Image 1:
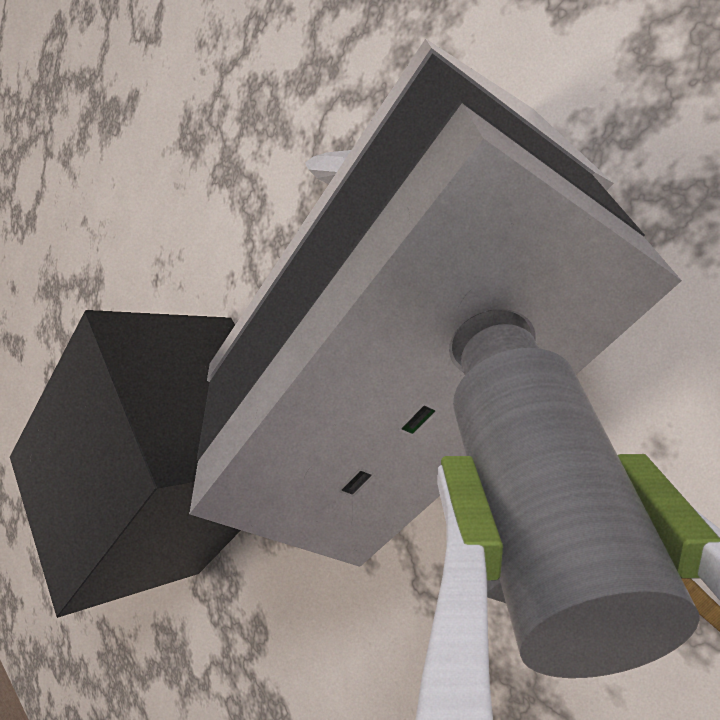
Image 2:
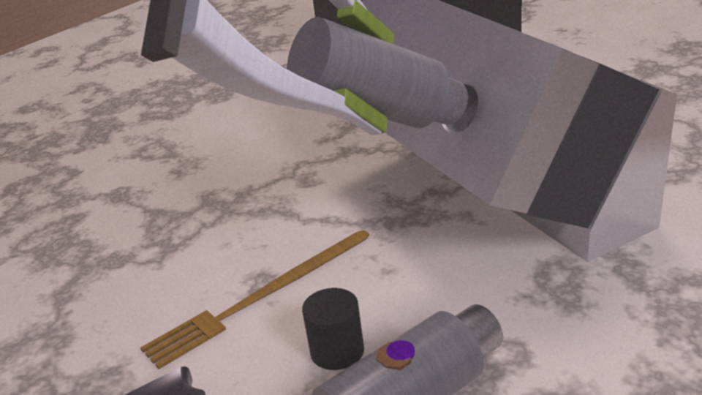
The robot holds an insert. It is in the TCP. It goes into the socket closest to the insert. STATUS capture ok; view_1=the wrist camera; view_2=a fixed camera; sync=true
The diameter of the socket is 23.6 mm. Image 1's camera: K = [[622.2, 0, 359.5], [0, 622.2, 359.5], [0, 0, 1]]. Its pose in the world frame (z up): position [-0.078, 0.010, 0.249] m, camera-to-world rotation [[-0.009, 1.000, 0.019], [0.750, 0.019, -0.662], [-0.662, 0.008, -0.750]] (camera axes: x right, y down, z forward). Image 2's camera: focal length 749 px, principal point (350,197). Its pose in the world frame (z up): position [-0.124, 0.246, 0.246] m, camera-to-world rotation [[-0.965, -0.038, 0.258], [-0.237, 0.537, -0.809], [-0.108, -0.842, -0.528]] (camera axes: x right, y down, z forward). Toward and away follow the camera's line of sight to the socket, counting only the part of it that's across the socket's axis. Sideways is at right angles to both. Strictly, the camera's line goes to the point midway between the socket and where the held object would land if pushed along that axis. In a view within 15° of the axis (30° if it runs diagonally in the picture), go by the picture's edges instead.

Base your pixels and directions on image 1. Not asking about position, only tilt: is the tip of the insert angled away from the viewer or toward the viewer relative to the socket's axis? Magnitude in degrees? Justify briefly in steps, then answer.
If it were straight, the insert would be seen about 42° from end-on
It's seen about 42° from end-on
Its back end leans 42 - 42 = 0°
Answer: 0 deg
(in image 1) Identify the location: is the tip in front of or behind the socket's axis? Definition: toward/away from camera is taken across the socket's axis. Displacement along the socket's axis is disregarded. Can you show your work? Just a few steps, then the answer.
Image 1: tip at (498,353), socket at (492,344)
Image 2: tip at (452,103), socket at (458,107)
Let g be the gap along the axis, d the offset away from image 1's camera, and s the offset to the right in image 1
s ≈ 0.7 mm
In image 1 it looks 2.8 mm out along the axis: 0.66 g + 0.75 d = 2.8
In image 2 it looks -1.1 mm across the axis (down is positive): 0.77 d + 0.64 s = -1.1
Solving: g = 6.5 mm, d = -2.0 mm
Answer: in front
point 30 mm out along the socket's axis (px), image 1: (519,417)
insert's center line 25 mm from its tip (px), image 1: (522,415)
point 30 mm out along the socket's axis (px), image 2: (412,92)
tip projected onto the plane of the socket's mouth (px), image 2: (462,106)
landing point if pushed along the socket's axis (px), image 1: (492,339)
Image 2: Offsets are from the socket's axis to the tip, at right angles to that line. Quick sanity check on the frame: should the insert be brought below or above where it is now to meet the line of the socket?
Below
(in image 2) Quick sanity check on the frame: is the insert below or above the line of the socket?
Above
